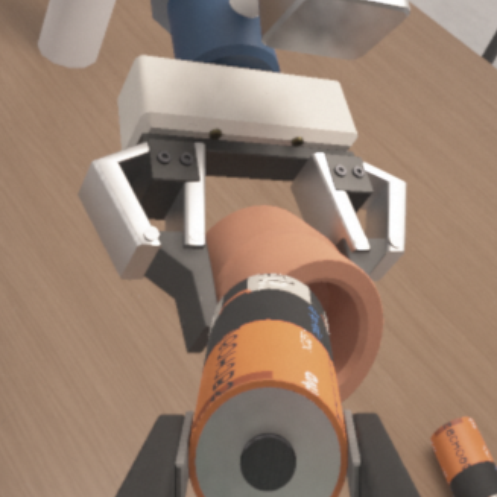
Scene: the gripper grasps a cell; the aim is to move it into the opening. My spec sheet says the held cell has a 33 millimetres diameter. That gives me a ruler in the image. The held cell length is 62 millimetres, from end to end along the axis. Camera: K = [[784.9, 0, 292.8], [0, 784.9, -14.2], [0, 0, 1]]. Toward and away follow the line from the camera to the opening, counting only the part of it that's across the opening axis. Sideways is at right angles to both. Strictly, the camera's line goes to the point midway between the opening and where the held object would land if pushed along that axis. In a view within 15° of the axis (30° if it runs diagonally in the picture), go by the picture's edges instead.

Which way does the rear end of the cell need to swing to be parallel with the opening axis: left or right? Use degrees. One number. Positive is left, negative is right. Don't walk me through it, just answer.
-16
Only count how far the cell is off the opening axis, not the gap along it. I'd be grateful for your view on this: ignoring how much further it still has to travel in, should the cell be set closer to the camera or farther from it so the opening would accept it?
farther
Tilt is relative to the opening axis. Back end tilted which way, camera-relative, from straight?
Toward the camera.
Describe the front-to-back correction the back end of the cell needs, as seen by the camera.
Leaning away from the camera
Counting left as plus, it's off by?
7.7 mm
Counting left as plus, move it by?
-7.7 mm
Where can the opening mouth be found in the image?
(315, 339)
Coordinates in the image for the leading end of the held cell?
(269, 331)
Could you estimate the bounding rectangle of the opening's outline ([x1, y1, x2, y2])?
[264, 284, 362, 394]
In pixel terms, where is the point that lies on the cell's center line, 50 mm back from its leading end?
(268, 430)
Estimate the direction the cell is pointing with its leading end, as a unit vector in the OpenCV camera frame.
[-0.03, 0.01, 1.00]
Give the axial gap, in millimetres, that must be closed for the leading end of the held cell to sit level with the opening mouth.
6.8 mm
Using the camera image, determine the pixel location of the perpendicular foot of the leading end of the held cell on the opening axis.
(326, 349)
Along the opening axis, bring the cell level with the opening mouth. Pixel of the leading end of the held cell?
(259, 321)
